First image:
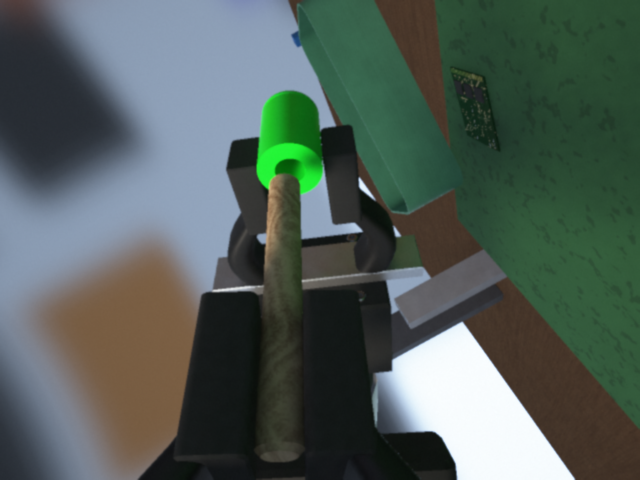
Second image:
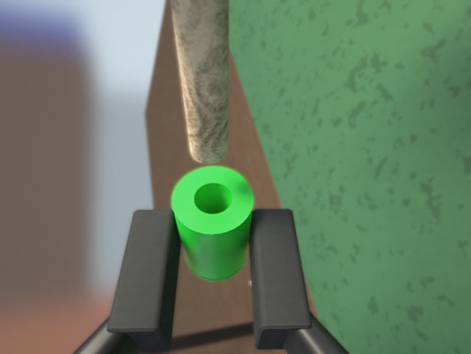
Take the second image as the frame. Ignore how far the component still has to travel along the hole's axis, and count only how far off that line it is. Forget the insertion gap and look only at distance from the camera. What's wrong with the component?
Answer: Too far from the camera.

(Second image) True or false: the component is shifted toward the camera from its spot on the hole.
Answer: False
